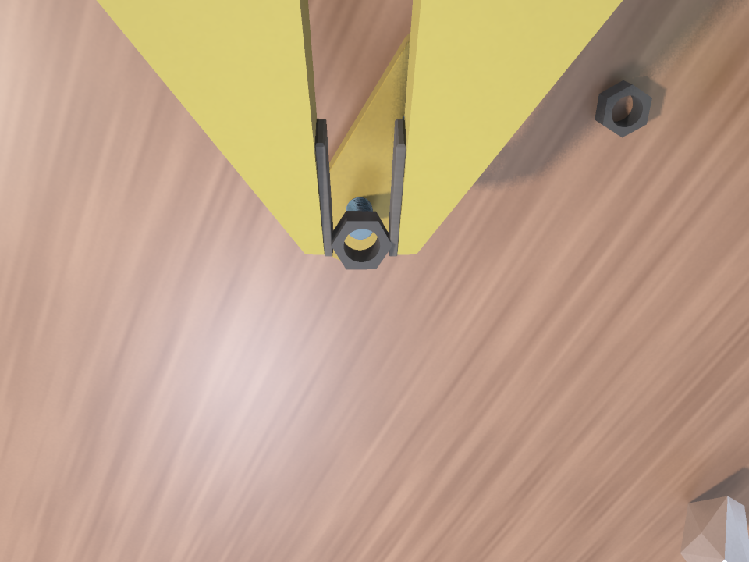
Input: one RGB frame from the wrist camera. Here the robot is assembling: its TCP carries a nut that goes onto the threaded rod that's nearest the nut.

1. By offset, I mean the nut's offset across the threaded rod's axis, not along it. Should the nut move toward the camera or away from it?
away
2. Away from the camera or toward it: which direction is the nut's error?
Toward the camera.
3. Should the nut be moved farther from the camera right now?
Yes
